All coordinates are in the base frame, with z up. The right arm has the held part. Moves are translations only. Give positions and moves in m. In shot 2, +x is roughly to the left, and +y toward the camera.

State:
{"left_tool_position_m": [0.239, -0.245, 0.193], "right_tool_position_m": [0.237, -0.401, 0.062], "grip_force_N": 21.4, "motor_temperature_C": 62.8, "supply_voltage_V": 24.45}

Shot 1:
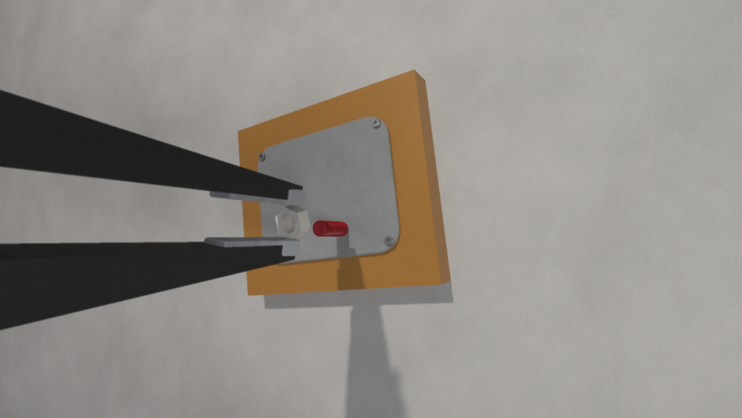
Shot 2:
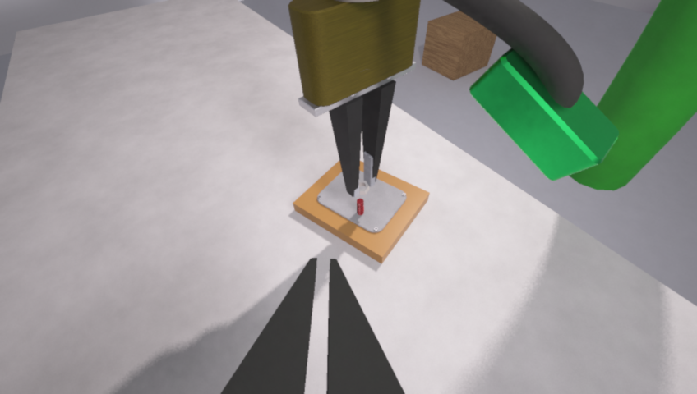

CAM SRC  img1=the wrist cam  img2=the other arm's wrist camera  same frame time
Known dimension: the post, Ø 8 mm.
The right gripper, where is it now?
[0.237, -0.401, 0.062]
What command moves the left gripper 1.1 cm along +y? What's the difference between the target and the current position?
[0.000, 0.011, 0.000]
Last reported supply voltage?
24.45 V
